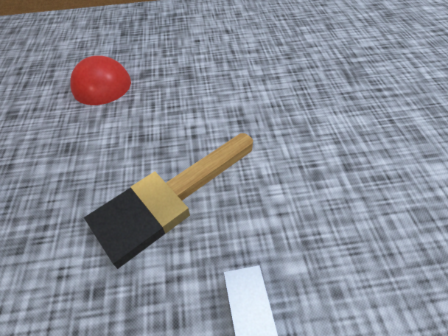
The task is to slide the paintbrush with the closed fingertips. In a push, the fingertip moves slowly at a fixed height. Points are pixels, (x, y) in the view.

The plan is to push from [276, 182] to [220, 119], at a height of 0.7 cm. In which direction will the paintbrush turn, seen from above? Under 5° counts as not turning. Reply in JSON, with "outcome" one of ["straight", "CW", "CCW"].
{"outcome": "CCW"}
